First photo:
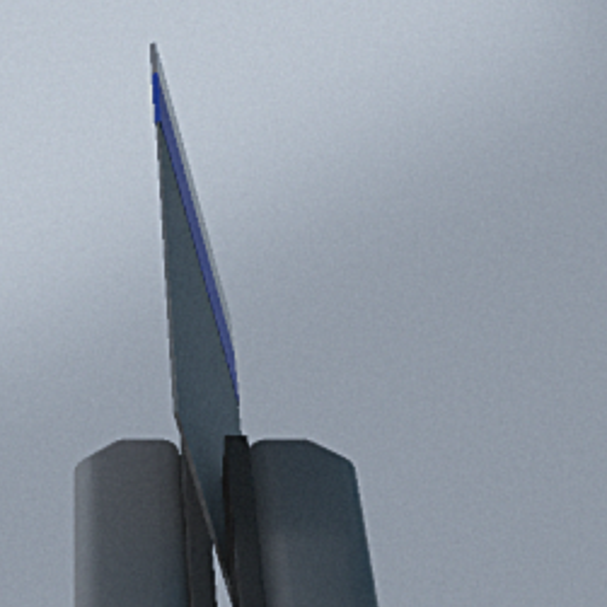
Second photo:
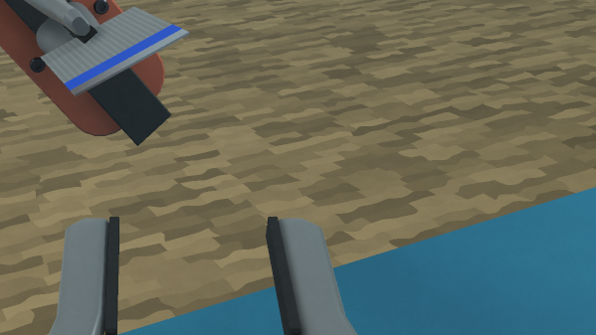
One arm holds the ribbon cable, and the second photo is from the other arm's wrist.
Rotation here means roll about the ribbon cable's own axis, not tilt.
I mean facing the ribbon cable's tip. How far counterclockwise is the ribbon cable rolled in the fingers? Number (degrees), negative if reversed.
-14

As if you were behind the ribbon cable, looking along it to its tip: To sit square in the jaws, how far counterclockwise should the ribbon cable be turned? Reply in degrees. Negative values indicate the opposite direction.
-14

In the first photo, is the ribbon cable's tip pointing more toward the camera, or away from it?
Away

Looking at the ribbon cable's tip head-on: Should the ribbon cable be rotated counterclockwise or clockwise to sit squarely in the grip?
Counterclockwise
